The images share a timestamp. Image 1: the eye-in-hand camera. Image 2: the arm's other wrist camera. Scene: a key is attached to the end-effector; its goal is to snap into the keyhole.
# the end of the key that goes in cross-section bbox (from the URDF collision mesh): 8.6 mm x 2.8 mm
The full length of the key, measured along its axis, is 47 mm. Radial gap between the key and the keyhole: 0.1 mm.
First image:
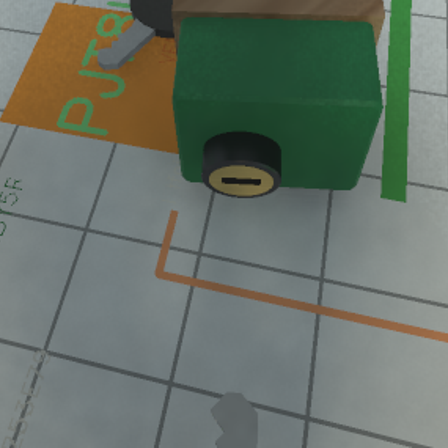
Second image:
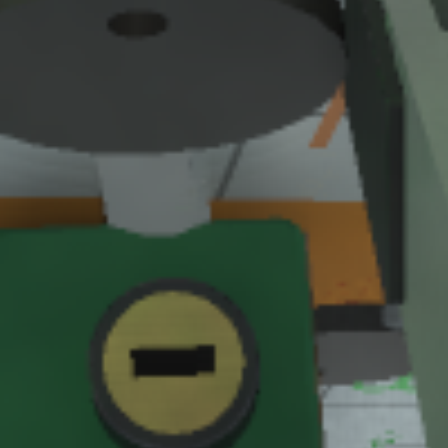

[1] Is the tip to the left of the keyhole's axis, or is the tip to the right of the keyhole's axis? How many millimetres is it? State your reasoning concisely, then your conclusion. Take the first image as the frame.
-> Tip at (234, 393), keyhole at (241, 181)
Gap along the axis ≈ 43.1 mm
Pushed straight in, it lands at (241, 181)
Its miss has a component of 0.2 px to the right
Scale that way ≈ 4.46 px/mm
Offset = 0.2 / 4.46 = 0.0 mm
Answer: 0.0 mm

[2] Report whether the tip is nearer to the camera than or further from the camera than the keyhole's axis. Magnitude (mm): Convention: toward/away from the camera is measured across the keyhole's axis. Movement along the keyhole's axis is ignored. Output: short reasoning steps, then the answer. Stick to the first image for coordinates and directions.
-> The first image: tip at (234, 393), keyhole at (241, 181)
The second image: tip at (160, 218), keyhole at (173, 361)
Let g be the gap along the axis, d the offset away from the first image's camera, and s the offset to the right in the first image
s ≈ 0.0 mm
In the first image it looks 38.5 mm out along the axis: 0.89 g + 0.45 d = 38.5
In the second image it looks 11.5 mm out along the axis: 0.26 g + 0.96 d + 0.05 s = 11.5
Solving: g = 43.1 mm, d = 0.3 mm
Answer: further, 0.3 mm

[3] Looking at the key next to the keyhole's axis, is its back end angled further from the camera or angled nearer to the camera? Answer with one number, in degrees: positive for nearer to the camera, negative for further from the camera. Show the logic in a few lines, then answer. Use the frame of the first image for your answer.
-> If it were straight, the key would be seen about 80° from end-on
It's seen about 80° from end-on
Its back end leans 80 - 80 = 0°
Answer: 0
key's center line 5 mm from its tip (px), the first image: (233, 425)
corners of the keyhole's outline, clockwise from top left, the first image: (221, 177), (260, 179), (260, 185), (221, 183)
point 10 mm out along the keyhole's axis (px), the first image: (239, 223)
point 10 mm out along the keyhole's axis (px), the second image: (170, 333)
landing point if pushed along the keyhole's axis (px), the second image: (172, 361)
